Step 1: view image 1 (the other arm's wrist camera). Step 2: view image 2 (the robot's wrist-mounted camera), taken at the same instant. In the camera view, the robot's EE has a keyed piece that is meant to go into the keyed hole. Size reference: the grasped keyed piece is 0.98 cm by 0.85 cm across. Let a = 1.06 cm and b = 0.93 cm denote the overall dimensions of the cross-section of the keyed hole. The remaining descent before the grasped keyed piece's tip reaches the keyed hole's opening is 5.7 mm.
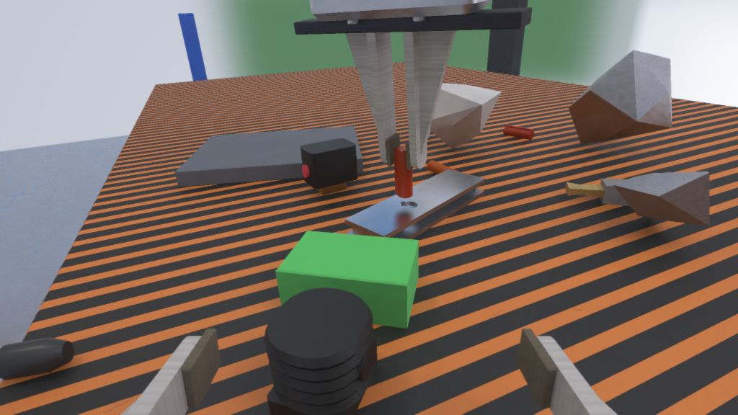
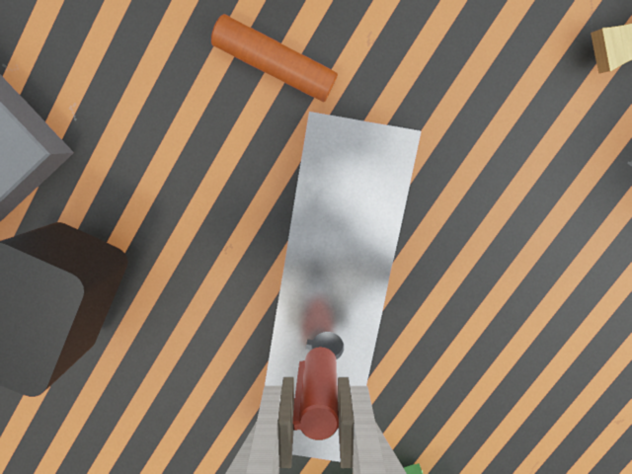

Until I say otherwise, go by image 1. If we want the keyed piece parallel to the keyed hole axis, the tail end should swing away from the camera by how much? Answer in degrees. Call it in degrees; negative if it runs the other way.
-1.0
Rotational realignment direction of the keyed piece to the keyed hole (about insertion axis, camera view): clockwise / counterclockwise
clockwise
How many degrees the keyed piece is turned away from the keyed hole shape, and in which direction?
19.4° counterclockwise
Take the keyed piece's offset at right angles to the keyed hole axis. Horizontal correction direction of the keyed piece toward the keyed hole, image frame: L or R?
R
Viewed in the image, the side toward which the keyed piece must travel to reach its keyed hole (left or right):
Right
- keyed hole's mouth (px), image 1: (409, 204)
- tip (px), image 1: (405, 195)
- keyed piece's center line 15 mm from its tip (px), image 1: (404, 170)
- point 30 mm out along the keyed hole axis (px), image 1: (409, 153)
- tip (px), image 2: (320, 361)
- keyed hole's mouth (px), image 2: (327, 347)
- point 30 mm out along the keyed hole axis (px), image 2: (331, 411)
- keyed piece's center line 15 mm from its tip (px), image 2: (319, 391)
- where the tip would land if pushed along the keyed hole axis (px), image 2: (320, 351)
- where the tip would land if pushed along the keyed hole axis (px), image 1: (405, 204)
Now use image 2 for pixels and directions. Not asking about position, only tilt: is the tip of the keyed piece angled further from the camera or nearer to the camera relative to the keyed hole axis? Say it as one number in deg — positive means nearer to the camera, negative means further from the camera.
-0.4
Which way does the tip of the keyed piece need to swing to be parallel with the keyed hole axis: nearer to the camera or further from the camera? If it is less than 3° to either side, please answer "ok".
ok
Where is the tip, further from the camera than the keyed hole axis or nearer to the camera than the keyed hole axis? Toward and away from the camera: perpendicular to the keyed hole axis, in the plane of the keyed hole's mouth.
further
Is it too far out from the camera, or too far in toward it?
Too far out from the camera, 1.1 mm.
